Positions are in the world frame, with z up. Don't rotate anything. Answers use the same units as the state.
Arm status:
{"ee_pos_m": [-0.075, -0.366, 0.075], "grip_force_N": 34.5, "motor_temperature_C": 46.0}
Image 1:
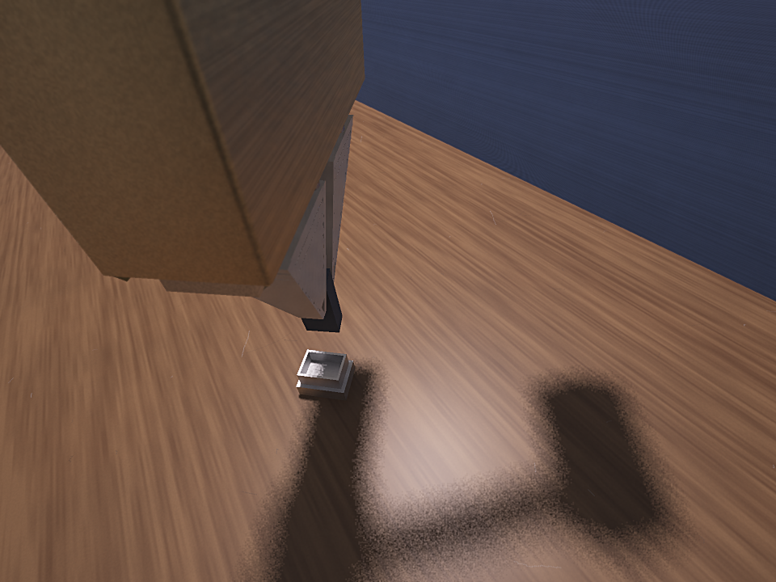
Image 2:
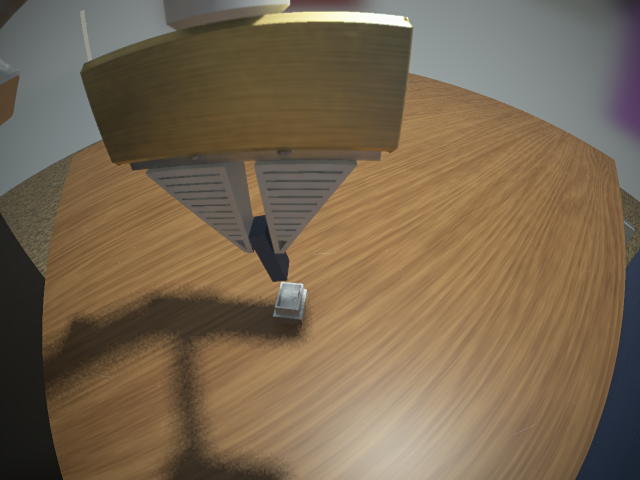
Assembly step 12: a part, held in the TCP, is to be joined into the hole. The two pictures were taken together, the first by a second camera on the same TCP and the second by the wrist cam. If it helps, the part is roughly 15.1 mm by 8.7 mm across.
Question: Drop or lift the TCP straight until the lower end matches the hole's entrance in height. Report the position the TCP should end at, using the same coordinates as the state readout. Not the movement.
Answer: [-0.075, -0.366, 0.039]
